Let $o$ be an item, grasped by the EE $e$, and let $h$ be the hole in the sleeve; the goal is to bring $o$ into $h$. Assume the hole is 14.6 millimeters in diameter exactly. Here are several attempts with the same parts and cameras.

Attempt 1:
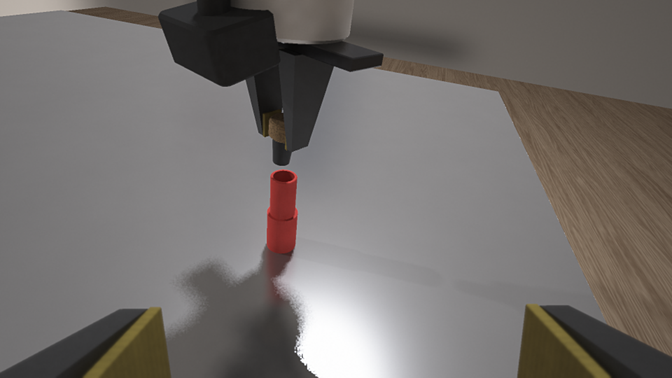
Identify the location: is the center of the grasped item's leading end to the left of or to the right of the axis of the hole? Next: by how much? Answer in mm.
left, 2.2 mm
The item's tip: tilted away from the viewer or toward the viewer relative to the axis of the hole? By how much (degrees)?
away, 5°
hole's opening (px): (283, 176)
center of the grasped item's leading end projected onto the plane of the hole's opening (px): (280, 176)
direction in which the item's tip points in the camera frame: [-0.18, 0.77, 0.61]
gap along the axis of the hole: 12.2 mm

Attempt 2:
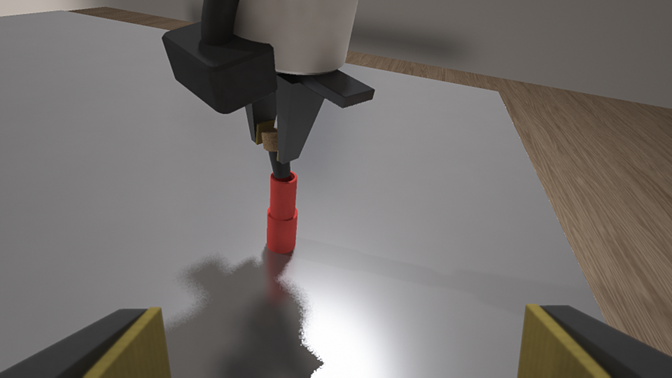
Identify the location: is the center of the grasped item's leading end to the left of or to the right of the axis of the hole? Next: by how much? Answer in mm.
left, 1.1 mm
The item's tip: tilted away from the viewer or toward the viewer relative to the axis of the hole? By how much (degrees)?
toward, 12°
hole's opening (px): (283, 176)
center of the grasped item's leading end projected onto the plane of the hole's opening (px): (282, 177)
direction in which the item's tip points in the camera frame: [0.07, 0.92, 0.40]
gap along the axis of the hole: 1.6 mm

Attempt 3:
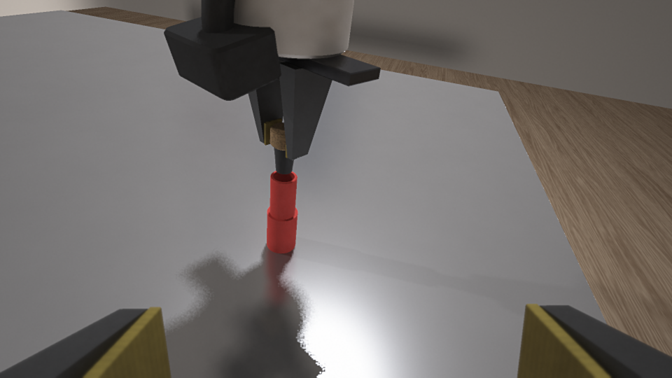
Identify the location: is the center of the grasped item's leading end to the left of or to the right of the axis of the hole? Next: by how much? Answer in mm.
left, 0.1 mm
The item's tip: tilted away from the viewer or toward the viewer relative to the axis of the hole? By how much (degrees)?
0°
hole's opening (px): (283, 176)
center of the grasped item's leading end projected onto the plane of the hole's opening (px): (283, 176)
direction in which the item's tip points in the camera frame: [-0.12, 0.82, 0.55]
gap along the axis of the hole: 4.9 mm

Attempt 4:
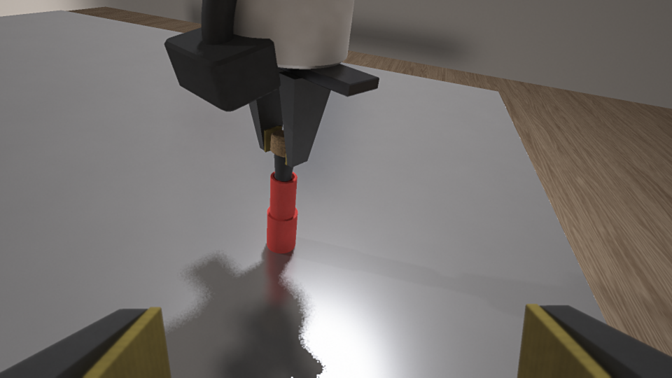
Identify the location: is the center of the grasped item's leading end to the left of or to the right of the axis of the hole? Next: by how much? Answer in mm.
left, 0.5 mm
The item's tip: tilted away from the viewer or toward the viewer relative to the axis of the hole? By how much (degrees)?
toward, 3°
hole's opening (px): (283, 176)
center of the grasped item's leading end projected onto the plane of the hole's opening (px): (283, 177)
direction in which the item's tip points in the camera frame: [-0.14, 0.85, 0.51]
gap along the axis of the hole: 0.5 mm

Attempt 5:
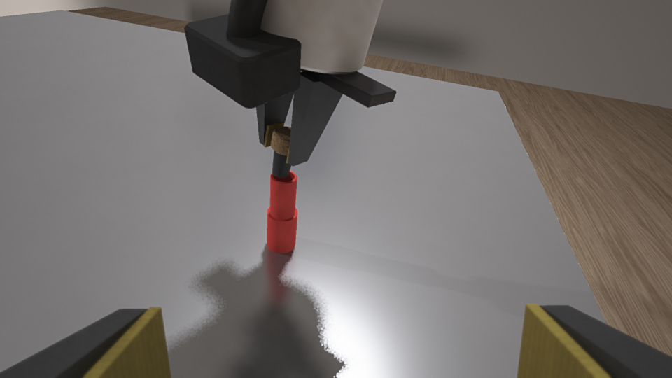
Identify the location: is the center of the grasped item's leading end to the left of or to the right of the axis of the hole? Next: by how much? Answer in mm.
left, 2.5 mm
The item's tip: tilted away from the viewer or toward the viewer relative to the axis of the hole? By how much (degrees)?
away, 2°
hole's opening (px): (283, 176)
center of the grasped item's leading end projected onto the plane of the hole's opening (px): (280, 176)
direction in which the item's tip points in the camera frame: [-0.26, 0.79, 0.55]
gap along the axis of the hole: 3.0 mm

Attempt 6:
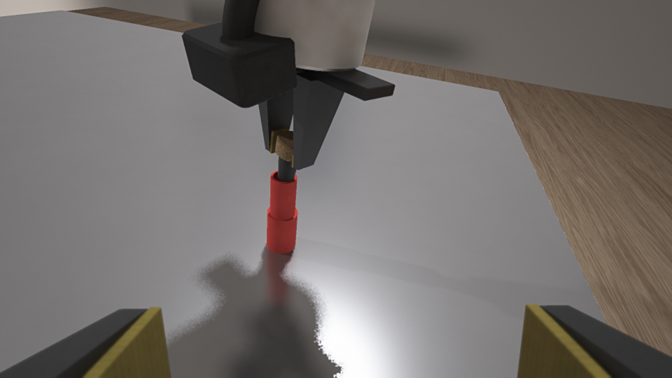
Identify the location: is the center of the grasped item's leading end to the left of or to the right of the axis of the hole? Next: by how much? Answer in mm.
right, 1.5 mm
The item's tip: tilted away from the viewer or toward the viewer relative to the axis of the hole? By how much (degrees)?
away, 7°
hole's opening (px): (283, 176)
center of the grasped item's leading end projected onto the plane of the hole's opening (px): (286, 177)
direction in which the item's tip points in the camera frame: [-0.22, 0.74, 0.63]
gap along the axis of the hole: 1.0 mm

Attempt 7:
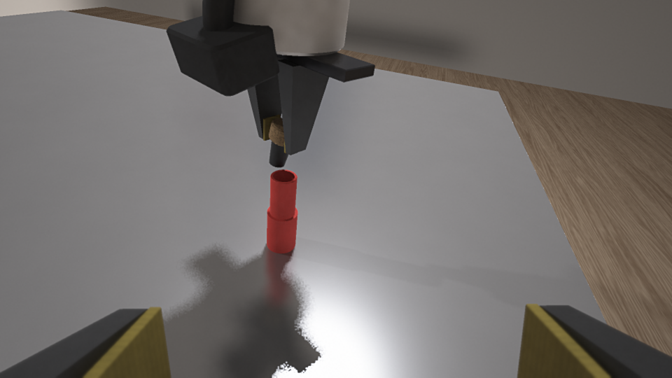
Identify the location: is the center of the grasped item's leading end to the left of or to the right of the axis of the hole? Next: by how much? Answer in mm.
left, 5.1 mm
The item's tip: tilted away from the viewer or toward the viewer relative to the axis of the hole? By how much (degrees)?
away, 5°
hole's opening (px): (283, 176)
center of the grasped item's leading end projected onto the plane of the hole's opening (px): (276, 168)
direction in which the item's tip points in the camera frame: [-0.30, 0.76, 0.58]
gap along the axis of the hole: 4.4 mm

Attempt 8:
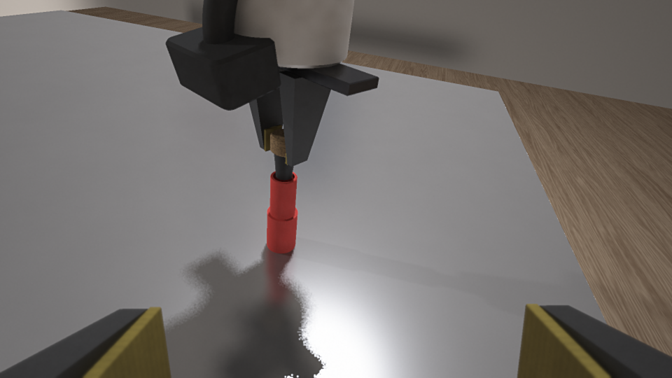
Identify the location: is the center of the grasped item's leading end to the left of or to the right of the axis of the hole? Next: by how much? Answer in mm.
0.0 mm
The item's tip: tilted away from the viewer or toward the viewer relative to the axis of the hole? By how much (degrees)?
0°
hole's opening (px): (283, 176)
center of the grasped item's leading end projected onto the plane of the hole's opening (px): (283, 176)
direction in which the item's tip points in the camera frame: [-0.12, 0.83, 0.55]
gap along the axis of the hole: 0.4 mm
